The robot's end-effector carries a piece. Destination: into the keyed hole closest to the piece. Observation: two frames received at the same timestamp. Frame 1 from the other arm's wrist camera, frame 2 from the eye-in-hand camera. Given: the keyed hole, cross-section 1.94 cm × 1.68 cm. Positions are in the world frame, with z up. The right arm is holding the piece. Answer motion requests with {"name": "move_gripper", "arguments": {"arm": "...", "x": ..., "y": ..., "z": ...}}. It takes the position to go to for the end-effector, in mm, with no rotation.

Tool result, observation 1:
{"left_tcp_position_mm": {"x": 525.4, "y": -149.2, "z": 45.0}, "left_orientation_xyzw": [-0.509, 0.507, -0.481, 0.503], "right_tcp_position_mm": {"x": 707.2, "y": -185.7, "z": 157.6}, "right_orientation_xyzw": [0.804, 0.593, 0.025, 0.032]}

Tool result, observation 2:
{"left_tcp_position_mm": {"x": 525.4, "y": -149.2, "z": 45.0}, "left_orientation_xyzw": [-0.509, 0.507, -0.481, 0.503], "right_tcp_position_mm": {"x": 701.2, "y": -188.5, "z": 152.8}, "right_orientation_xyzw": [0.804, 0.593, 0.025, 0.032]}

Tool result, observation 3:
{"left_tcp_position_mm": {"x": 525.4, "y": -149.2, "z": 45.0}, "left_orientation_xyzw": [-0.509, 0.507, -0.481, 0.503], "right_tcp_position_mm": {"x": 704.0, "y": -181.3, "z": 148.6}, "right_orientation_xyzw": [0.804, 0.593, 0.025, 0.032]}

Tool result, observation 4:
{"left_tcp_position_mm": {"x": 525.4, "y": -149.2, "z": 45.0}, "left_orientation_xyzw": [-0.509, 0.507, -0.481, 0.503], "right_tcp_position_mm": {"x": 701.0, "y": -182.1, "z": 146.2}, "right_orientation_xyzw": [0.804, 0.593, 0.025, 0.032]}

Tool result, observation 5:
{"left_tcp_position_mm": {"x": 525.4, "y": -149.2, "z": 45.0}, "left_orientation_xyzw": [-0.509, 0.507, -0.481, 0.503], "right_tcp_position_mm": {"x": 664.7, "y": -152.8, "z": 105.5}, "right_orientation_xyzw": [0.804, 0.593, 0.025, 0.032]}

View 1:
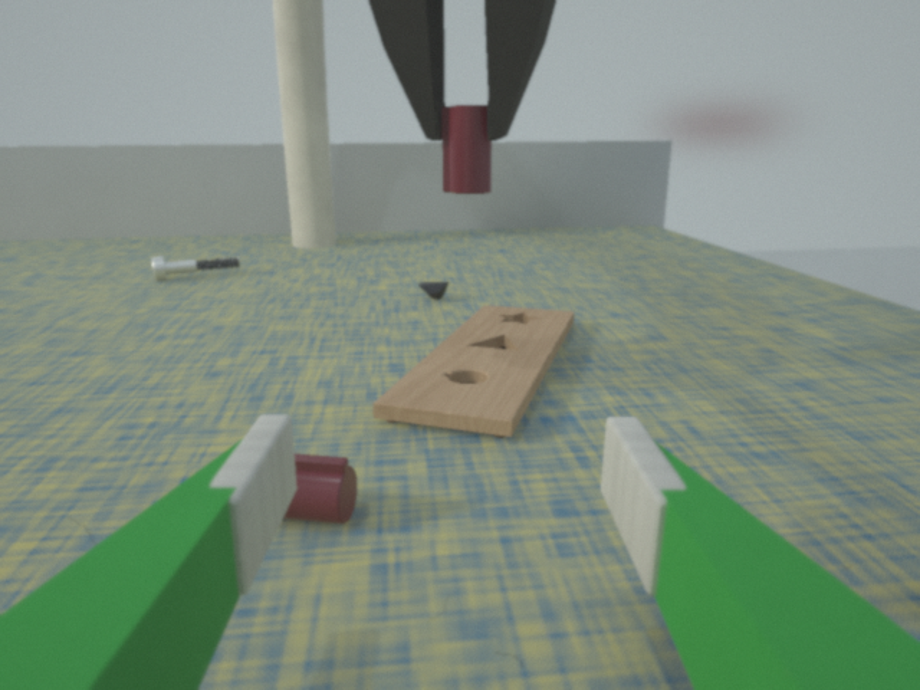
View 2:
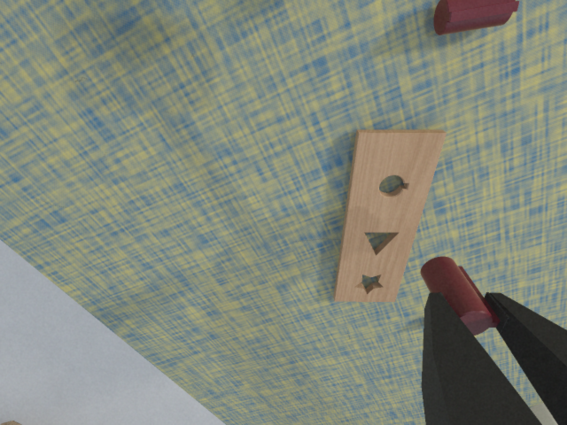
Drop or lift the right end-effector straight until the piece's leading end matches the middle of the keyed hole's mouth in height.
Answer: {"name": "move_gripper", "arguments": {"arm": "right", "x": 664.7, "y": -152.8, "z": 29.1}}
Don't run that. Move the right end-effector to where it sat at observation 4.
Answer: {"name": "move_gripper", "arguments": {"arm": "right", "x": 701.0, "y": -182.1, "z": 146.2}}
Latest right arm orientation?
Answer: [0.804, 0.593, 0.025, 0.032]
